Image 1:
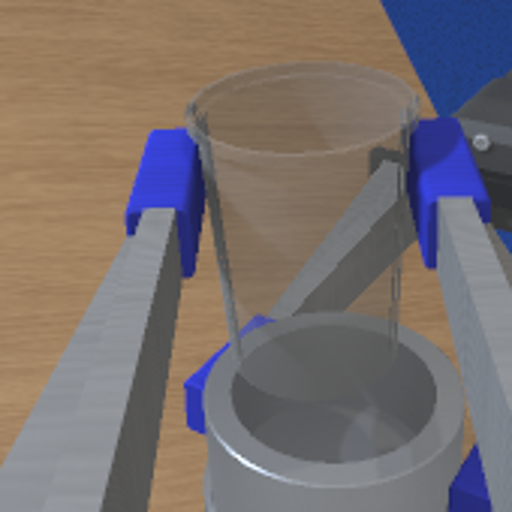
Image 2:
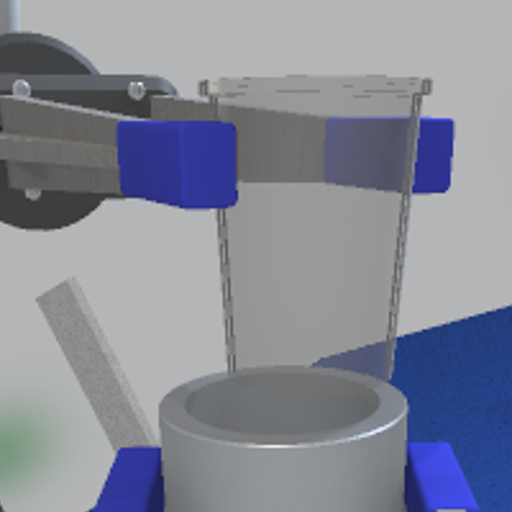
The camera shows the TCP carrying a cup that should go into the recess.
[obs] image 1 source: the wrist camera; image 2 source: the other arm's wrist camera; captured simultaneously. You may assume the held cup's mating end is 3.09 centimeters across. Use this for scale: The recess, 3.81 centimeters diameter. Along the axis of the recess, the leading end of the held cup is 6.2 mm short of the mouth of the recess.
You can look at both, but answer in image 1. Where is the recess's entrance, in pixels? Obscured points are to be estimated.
(333, 387)
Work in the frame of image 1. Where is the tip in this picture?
(313, 345)
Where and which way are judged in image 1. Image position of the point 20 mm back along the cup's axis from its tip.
(309, 255)
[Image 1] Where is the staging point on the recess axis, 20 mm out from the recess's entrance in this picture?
(331, 299)
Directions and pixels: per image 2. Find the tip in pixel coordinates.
(309, 372)
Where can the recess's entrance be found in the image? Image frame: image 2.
(282, 400)
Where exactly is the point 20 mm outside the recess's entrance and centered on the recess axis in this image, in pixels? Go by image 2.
(280, 296)
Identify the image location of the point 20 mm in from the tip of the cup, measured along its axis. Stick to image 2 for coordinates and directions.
(311, 263)
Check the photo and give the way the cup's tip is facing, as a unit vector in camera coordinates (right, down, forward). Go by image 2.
[0.01, 0.92, 0.39]
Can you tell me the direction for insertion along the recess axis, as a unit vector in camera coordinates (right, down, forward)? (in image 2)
[0.03, 0.92, 0.40]
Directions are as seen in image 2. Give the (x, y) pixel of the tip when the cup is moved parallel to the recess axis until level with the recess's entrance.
(309, 403)
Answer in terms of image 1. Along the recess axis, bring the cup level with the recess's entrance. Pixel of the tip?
(314, 371)
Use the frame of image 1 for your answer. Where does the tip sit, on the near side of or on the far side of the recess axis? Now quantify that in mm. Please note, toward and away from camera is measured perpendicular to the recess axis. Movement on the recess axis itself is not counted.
Far side, 5 mm
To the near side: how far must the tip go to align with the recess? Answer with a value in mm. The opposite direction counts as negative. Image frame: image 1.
5
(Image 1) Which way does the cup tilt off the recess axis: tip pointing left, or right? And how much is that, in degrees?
Right, 1°
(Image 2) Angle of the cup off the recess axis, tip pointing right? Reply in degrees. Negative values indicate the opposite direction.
-1
